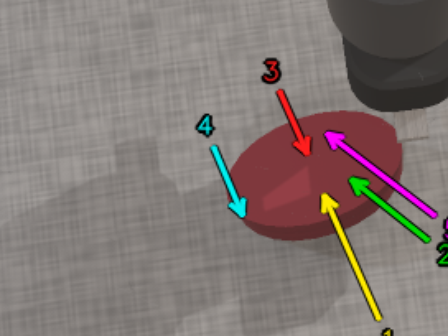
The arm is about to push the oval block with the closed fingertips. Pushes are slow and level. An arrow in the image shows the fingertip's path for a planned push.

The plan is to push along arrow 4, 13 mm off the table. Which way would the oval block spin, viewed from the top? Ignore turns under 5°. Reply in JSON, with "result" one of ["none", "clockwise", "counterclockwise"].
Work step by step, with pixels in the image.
The push goes from (213, 147) to (242, 214).
In the image, it goes mostly down.
The center of mass is at (317, 177).
The push's line passes left of the center of mass.
Pushing down, left of the center of mass, turns it counterclockwise.
Answer: {"result": "counterclockwise"}
